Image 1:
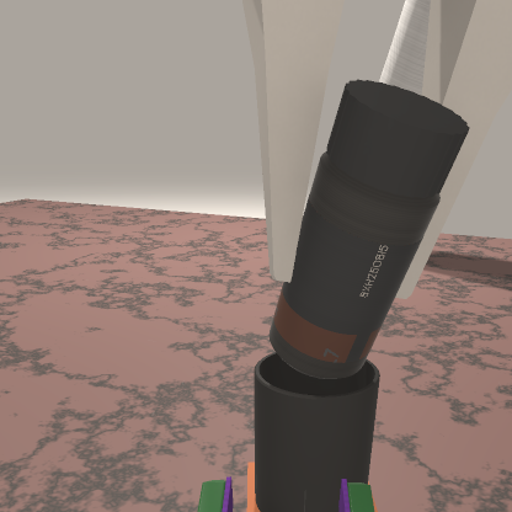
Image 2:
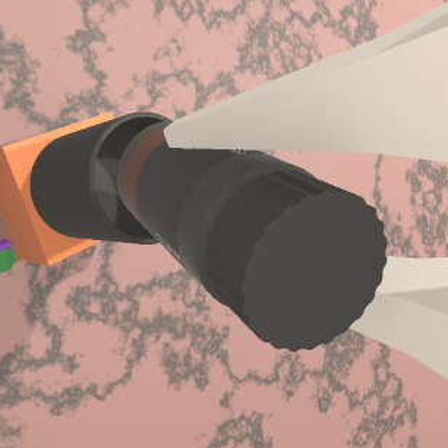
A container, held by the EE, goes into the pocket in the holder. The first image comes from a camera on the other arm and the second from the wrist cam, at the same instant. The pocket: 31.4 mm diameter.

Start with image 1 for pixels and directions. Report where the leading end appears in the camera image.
(315, 350)

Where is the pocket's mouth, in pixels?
(316, 369)

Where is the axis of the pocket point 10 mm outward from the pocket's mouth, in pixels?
(318, 334)

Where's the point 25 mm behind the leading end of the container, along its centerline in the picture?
(345, 270)

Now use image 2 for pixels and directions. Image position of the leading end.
(166, 172)

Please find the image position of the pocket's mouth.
(150, 178)

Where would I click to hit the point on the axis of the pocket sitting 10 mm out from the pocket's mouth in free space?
(172, 175)

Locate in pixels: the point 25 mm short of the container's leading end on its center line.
(209, 201)

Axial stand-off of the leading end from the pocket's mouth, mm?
4.7 mm

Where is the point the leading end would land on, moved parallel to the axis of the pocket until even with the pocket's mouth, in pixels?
(156, 173)

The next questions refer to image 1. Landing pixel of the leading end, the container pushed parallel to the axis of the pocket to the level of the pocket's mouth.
(314, 366)

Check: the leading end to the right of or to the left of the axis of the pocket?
left

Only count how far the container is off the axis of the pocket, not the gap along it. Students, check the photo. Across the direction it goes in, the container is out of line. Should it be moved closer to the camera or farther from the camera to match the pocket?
Closer

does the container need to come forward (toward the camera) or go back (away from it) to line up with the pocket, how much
forward, 2.1 mm

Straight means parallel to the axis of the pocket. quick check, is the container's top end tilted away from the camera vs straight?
no

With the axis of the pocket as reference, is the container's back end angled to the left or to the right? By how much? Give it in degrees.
right, 14.6 deg

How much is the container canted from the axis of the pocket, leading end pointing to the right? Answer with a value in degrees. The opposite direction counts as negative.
-14.6

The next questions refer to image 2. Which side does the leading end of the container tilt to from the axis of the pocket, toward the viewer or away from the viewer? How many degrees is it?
away, 13.4 deg
